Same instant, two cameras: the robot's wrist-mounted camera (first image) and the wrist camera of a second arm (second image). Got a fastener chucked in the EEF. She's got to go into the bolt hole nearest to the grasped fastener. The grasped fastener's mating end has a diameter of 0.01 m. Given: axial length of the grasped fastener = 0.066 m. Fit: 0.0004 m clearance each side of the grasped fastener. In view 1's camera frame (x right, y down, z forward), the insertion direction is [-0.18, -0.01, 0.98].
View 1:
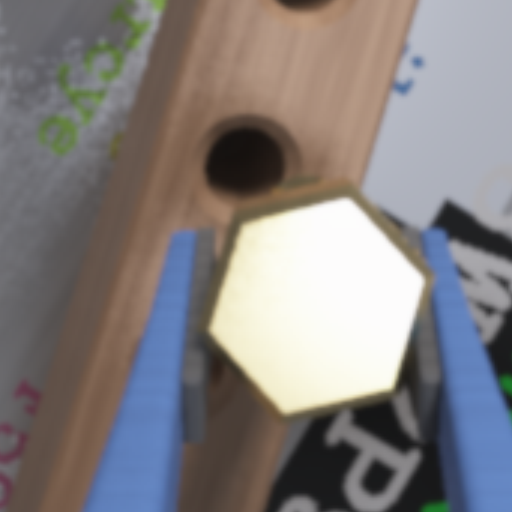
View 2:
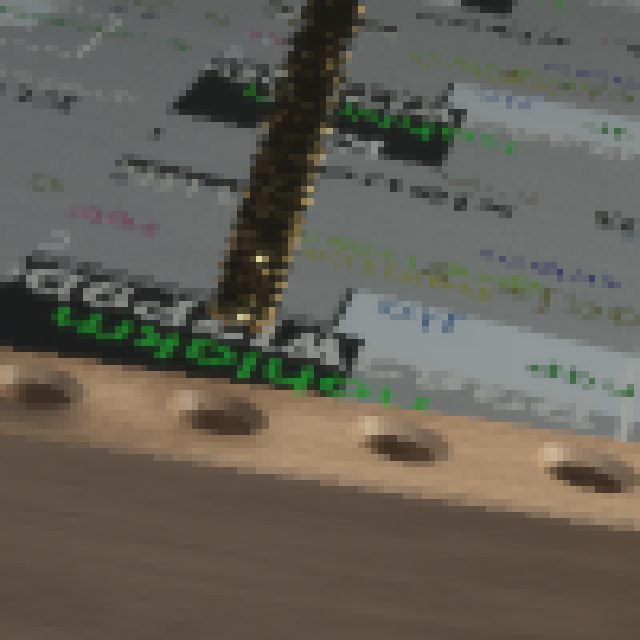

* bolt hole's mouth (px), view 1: [246, 170]
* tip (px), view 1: [306, 216]
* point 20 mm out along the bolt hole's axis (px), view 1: [268, 201]
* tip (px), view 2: [239, 319]
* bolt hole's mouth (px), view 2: [217, 412]
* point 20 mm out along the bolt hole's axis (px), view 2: [249, 285]
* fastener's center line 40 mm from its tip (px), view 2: [327, 23]
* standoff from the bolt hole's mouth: 17 mm
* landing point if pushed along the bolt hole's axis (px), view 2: [212, 427]
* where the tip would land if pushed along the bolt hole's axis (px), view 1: [284, 188]
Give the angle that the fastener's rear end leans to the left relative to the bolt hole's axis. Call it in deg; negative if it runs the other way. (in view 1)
+9
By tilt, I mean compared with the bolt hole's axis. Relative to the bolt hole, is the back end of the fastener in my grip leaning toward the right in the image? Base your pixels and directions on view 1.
No
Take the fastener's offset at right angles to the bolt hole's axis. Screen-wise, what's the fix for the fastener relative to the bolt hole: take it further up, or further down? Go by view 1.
Take it further up on the screen.
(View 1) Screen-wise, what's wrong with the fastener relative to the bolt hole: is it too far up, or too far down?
It's too far down on the screen.
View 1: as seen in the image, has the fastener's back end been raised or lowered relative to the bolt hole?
it's been raised.
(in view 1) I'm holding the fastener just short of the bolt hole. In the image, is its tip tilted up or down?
Down
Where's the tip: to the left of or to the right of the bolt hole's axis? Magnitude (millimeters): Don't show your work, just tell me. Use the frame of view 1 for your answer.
right, 5 mm
